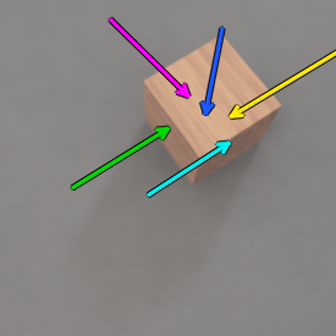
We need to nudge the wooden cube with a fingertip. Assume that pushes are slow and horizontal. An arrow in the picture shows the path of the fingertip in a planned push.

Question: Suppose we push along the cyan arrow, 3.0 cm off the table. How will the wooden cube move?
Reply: It slides, and turns counterclockwise by about 30° (seen from above).
